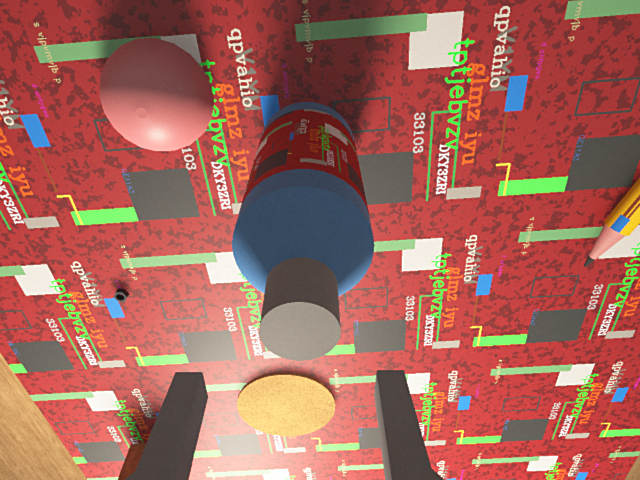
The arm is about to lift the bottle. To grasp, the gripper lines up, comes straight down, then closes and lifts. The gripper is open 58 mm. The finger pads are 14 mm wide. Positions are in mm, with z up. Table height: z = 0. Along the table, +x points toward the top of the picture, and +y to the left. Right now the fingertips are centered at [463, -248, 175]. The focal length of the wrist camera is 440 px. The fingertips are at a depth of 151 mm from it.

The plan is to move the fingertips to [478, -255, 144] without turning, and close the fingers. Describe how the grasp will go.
It's held firmly, and lifts cleanly.
